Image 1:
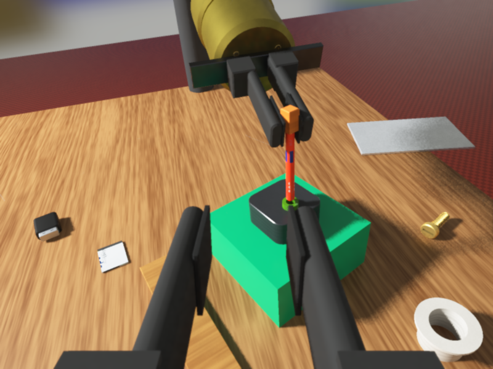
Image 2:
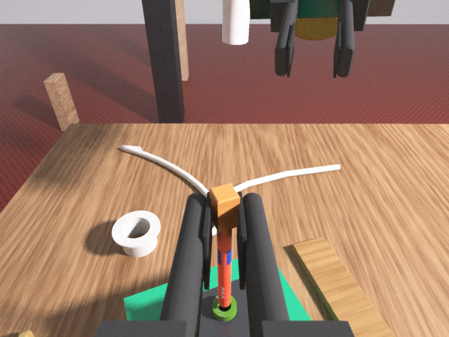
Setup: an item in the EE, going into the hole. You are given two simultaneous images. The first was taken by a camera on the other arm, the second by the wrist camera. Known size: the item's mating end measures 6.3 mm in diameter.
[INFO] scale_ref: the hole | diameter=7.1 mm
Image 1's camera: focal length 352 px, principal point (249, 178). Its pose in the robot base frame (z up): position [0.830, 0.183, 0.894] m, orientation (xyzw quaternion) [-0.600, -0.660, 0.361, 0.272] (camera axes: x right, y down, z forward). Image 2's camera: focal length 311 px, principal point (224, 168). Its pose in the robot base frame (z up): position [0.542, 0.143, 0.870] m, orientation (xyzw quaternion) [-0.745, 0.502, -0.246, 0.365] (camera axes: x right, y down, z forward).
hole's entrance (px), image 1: (290, 201)
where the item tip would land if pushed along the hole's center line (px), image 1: (290, 201)
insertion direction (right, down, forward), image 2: [0.00, 0.79, 0.61]
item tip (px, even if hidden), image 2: (224, 301)
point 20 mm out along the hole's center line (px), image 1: (290, 180)
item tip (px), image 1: (290, 198)
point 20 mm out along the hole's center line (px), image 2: (224, 283)
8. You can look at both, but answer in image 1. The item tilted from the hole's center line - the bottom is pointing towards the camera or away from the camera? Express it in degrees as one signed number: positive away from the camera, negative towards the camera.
0.0
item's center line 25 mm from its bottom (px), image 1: (290, 172)
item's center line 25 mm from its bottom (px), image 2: (224, 273)
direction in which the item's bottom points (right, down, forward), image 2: [0.00, 0.79, 0.61]
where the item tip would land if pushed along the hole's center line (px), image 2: (224, 304)
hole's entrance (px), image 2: (224, 304)
